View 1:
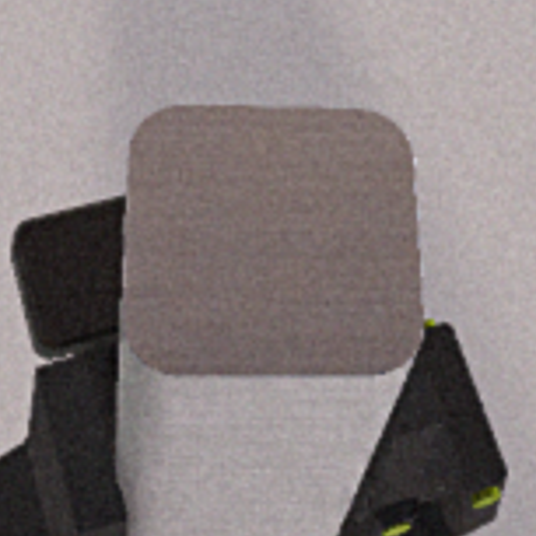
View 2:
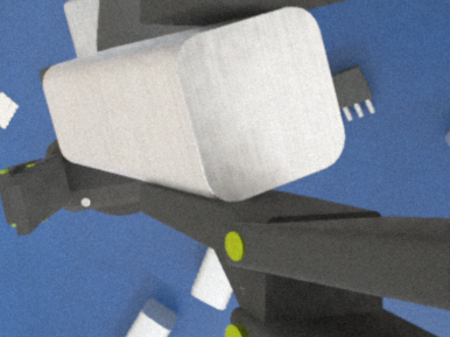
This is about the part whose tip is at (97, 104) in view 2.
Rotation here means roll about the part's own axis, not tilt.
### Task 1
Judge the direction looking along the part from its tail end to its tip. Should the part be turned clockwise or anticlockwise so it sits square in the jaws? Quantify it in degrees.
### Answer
17 deg clockwise

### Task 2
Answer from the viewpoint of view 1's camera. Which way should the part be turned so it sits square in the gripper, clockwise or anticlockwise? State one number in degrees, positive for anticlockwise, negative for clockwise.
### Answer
+17

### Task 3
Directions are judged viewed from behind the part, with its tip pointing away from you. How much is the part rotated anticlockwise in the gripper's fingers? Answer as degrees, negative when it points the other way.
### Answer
+17

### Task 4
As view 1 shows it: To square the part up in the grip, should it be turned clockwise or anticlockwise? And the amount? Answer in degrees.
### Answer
17 deg anticlockwise
